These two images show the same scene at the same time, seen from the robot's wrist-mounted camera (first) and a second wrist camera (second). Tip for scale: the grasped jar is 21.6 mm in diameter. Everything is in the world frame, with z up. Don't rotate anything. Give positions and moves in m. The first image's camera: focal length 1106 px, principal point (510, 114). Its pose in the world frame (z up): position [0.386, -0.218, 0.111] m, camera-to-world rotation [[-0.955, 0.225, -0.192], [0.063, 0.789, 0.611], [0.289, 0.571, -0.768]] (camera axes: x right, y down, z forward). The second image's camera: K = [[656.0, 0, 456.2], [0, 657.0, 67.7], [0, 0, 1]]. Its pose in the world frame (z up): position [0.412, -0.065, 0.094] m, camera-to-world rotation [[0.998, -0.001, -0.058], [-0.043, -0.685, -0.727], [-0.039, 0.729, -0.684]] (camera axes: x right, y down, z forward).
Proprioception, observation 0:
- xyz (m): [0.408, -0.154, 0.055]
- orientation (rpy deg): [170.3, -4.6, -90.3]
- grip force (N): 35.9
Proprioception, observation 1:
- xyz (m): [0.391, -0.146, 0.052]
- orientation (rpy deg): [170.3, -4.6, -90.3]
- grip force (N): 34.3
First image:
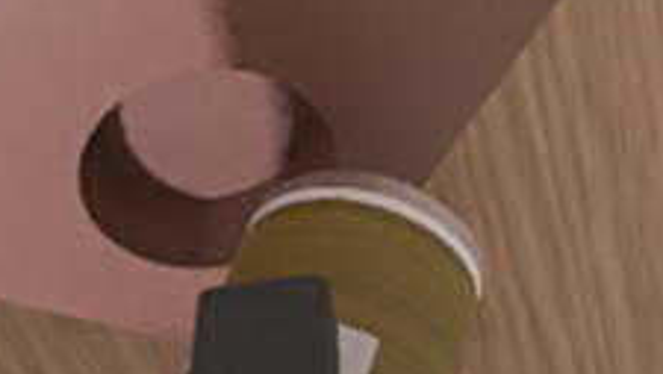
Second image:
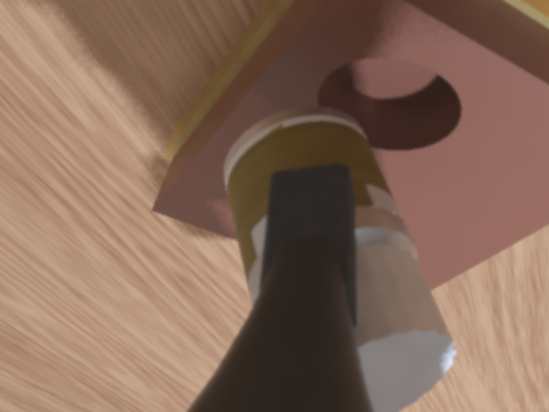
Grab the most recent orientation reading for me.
[170.3, -4.6, -90.3]
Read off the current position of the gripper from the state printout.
[0.391, -0.146, 0.052]
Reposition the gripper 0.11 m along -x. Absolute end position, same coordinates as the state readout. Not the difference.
[0.281, -0.146, 0.052]
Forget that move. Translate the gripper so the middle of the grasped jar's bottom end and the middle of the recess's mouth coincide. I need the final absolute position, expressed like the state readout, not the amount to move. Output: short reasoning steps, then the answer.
Now at [0.391, -0.146, 0.052]
Move by [0.013, -0.003, -0.011]
x: 0.391 + 0.013 = 0.404
y: -0.146 - 0.003 = -0.149
z: 0.052 - 0.011 = 0.041
Answer: [0.404, -0.149, 0.041]
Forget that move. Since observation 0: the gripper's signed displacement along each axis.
[-0.017, 0.008, -0.003]
